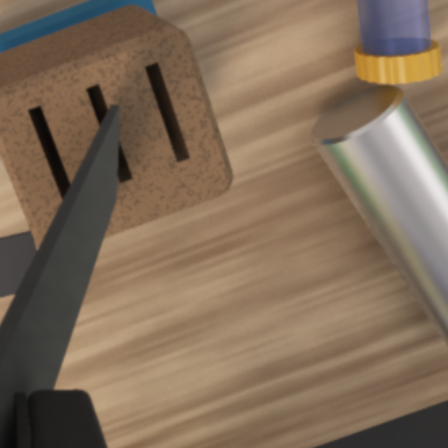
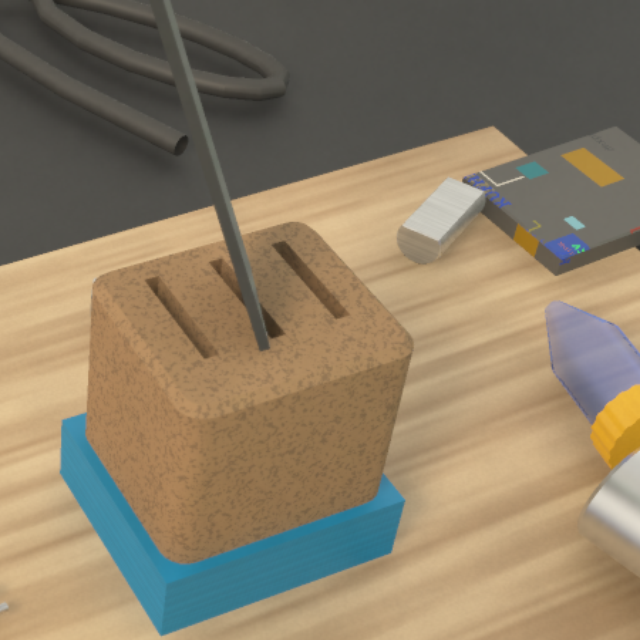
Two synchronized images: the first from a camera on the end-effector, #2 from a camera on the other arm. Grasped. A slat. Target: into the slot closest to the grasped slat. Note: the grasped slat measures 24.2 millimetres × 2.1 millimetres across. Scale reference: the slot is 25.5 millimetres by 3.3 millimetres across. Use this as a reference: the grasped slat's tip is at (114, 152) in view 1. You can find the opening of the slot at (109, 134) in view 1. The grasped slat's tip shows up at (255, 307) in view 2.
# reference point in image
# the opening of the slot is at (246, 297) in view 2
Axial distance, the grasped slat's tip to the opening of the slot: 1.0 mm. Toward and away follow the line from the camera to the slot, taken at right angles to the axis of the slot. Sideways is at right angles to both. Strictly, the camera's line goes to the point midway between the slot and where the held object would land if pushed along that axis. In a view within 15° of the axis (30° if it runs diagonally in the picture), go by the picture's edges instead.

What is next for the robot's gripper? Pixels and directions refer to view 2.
Tilt the slat's back end 18° to the right and 8° away from the viewer, pivoting on its tip. Turn it 20° anticlockwise, as seen from its back end. Move the slat 0.002 m to the left and 0.004 m away from the viewer. Then push it straight in.
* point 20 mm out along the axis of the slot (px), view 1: (127, 164)
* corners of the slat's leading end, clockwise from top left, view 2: (240, 267), (250, 264), (270, 349), (260, 352)
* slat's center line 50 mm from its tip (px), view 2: (194, 111)
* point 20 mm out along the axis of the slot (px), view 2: (257, 216)
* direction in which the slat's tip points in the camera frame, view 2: [0.30, 0.63, 0.72]
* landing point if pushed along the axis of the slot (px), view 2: (254, 311)
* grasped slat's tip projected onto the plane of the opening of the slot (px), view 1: (113, 151)
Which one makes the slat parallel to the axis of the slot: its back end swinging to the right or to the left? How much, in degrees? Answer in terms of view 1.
right, 18°
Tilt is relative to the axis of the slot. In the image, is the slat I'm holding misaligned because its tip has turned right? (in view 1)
Yes
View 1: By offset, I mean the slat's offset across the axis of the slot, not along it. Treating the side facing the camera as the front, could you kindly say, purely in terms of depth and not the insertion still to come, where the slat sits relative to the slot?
Behind it
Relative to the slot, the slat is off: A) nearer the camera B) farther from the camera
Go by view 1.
B
